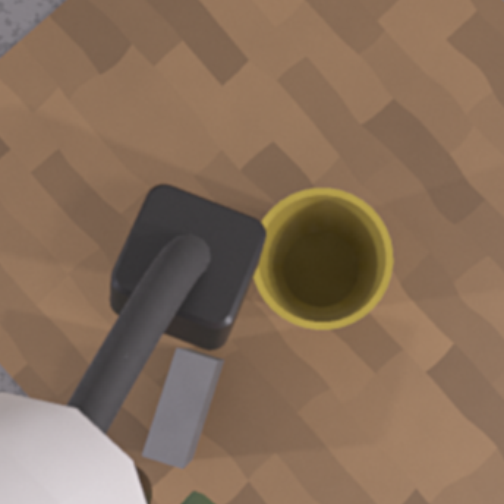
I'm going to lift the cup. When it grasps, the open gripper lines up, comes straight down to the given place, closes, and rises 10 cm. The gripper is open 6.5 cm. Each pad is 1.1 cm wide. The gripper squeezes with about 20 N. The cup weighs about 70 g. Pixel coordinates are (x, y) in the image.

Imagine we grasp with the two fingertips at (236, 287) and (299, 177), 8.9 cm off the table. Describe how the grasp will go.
It slips out as the fingers close.
